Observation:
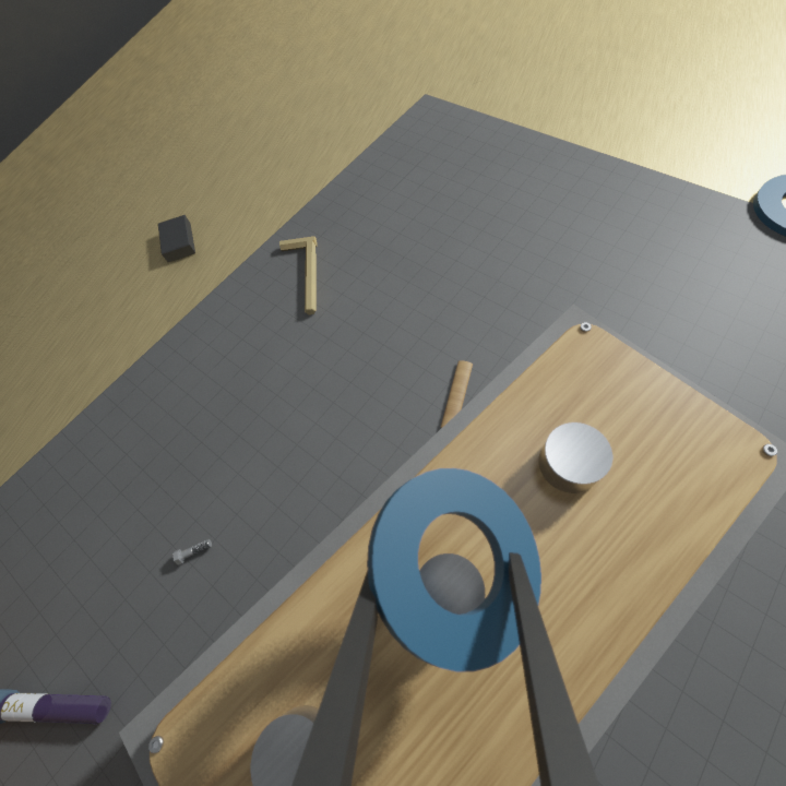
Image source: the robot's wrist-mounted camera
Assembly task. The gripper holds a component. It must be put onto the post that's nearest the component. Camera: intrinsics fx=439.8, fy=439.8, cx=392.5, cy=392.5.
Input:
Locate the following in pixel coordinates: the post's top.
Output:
(449, 590)

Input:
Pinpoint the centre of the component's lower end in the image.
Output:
(453, 562)

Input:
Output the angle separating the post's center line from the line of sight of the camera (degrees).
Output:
2.3

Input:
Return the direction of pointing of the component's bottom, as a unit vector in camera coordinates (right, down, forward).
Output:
[-0.36, 0.39, 0.85]

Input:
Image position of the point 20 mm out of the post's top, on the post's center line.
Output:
(450, 587)

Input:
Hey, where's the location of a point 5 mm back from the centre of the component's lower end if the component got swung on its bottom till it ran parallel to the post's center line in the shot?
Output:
(453, 560)

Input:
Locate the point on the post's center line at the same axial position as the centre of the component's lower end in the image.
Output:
(450, 586)

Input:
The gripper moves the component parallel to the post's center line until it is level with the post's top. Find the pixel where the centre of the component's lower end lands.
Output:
(452, 570)

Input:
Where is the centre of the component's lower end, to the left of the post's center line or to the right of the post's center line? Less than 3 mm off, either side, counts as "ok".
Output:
ok

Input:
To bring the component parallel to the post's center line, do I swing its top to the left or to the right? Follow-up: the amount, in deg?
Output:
27.1° left

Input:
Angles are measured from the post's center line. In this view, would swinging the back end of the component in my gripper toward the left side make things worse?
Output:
No

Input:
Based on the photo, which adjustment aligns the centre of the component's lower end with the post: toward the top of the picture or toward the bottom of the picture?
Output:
down

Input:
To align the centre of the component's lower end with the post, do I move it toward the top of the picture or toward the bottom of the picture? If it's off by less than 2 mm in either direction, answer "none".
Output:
down
